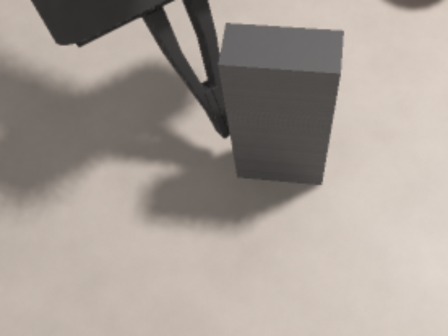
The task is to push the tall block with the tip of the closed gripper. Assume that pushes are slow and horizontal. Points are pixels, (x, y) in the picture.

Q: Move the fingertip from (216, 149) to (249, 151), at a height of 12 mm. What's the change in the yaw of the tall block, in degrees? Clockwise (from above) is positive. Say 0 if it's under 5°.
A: 0
